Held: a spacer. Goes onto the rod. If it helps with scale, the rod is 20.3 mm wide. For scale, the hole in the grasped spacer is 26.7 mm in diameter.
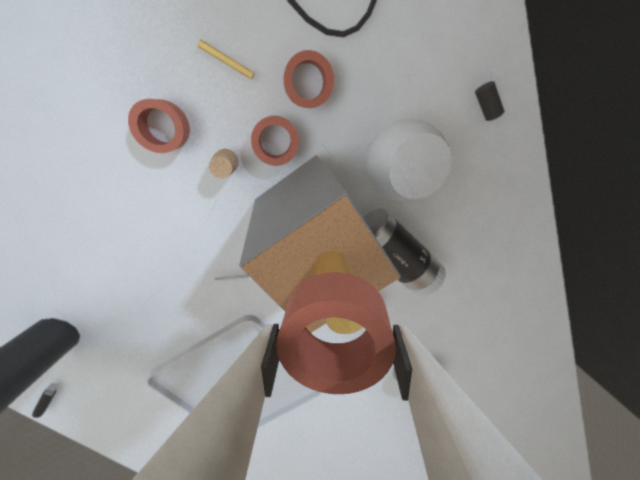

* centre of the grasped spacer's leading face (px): (336, 316)
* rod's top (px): (348, 316)
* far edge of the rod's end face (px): (353, 332)
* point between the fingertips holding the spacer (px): (335, 337)
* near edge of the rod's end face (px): (343, 299)
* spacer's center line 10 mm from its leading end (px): (335, 333)
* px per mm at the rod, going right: 2.2
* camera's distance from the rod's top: 12.9 cm
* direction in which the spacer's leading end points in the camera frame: [0.07, -0.36, 0.93]
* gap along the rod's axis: 10.0 mm
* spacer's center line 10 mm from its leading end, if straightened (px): (341, 334)
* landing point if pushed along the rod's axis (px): (331, 300)
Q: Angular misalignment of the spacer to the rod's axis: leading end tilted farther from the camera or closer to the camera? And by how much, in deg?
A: 8° farther
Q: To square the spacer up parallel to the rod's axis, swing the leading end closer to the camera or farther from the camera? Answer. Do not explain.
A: closer
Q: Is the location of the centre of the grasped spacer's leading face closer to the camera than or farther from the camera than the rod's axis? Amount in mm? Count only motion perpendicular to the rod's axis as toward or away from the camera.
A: 11.7 mm closer
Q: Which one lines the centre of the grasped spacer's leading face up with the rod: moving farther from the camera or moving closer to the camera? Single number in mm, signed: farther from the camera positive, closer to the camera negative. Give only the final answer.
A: 11.7
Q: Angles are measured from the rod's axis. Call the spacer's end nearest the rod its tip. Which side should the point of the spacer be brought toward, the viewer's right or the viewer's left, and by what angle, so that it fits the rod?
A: The viewer's left, 10°
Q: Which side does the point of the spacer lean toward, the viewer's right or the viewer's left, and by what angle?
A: The viewer's right, 10°
